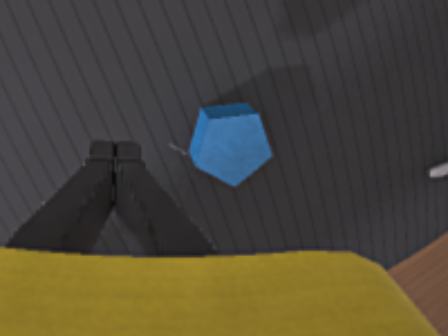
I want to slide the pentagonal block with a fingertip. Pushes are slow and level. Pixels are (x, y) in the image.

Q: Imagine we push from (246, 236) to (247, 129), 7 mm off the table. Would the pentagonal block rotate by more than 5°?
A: Yes
